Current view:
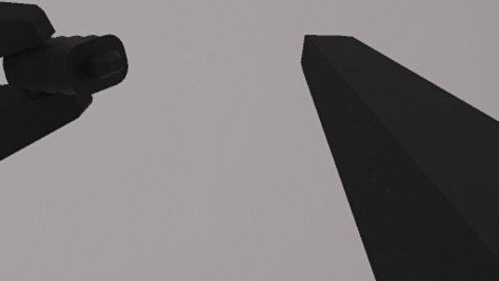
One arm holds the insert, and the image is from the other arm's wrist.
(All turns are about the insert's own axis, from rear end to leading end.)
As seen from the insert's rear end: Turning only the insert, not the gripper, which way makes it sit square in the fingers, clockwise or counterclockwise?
clockwise
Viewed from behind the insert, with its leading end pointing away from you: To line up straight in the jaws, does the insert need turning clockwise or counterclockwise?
clockwise
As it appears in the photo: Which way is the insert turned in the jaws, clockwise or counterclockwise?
clockwise
